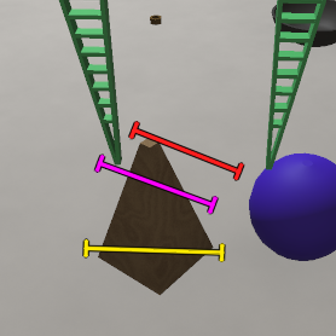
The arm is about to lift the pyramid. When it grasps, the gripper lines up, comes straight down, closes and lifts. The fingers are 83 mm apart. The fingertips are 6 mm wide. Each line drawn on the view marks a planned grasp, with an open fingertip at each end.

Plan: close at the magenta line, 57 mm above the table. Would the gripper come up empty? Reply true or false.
false
